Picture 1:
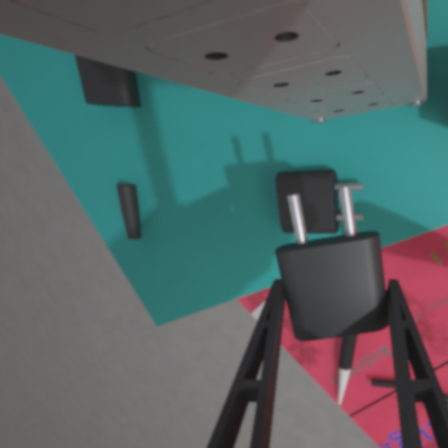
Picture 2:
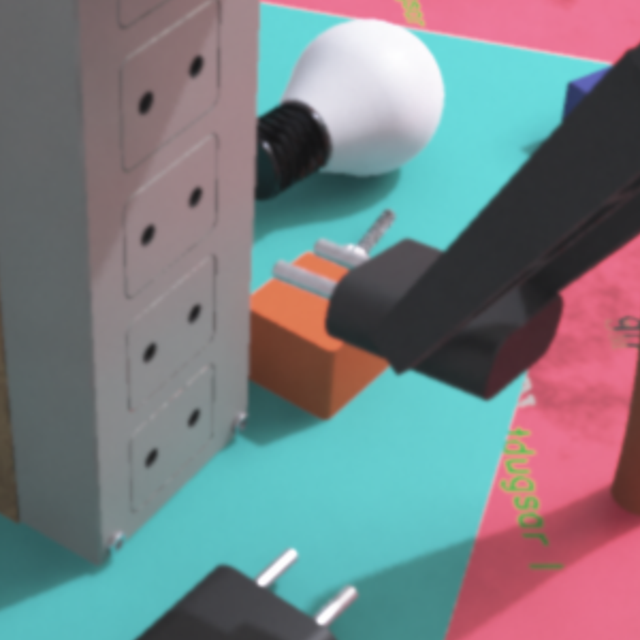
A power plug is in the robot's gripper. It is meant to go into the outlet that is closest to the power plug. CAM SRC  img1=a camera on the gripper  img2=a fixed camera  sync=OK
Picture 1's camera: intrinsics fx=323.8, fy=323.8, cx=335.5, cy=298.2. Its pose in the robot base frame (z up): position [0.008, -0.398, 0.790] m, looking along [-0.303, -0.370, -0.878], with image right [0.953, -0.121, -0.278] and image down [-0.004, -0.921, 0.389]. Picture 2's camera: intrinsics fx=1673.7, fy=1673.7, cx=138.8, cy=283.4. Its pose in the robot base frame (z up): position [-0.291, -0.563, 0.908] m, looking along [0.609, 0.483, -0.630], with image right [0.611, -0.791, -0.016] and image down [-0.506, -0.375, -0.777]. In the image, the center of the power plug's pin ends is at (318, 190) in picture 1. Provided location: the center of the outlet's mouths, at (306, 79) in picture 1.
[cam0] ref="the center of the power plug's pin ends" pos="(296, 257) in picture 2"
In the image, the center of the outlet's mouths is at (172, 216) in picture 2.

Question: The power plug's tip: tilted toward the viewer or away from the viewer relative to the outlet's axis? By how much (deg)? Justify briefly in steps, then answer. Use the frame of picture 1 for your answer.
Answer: If it were straight, the power plug would be seen about 93° from end-on
It's seen about 91° from end-on
Its back end leans 93 - 91 = 2° toward the viewer, so its tip points away from the viewer
So: 2° away
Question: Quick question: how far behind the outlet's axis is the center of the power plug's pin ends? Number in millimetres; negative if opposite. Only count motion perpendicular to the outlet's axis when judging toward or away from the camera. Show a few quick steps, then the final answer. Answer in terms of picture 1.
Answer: Picture 1: tip at (318, 190), outlet at (306, 79)
Picture 2: tip at (296, 257), outlet at (172, 216)
Let g be the gap along the axis, d the offset away from picture 1's camera, and s the offset to the right in picture 1
s ≈ -1.0 mm
In picture 1 it looks 33.8 mm out along the axis: 0.98 g + 0.22 d = 33.8
In picture 2 it looks -2.9 mm across the axis (down is positive): 0.92 d - 0.4 s = -2.9
Solving: g = 35.3 mm, d = -3.6 mm
So: -3.6
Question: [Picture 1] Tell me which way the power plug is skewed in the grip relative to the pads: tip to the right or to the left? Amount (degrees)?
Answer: 9° left
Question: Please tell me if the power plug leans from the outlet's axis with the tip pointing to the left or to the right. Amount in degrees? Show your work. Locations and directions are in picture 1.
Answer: Tip at (318, 190)
50 mm back along its center line: (339, 314)
If it were straight, that would be at (335, 313)
The difference has a component of 3.9 px to the right
At about 2.37 px/mm, that's 3.9 / 2.37 = 1.6 mm
Its back end leans asin(1.6 / 50) = 2° that way, so its tip points to the left
So: 2° left
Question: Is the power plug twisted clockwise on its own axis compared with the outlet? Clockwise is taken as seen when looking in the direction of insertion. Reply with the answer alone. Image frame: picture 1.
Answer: Yes
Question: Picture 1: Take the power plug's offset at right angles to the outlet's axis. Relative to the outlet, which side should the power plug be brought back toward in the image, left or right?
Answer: Right
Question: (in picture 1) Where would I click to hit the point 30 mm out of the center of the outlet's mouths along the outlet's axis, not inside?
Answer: (319, 174)
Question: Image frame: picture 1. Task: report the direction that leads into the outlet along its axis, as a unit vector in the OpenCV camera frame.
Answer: [-0.12, -0.92, -0.37]
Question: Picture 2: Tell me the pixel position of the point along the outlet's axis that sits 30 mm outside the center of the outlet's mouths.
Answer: (275, 262)
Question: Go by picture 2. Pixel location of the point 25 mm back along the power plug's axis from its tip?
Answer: (393, 295)
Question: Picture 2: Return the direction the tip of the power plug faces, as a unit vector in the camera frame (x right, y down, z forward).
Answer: [-0.82, -0.34, 0.47]
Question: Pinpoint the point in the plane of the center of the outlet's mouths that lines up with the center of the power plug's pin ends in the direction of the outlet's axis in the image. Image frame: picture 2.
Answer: (172, 203)
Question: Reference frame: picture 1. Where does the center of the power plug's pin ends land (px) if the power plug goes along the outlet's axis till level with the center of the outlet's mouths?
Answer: (303, 76)
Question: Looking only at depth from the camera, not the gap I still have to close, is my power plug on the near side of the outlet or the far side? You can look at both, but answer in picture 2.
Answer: It's on the near side.
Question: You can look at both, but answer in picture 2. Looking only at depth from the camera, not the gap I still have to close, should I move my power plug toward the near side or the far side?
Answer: Toward the far side.
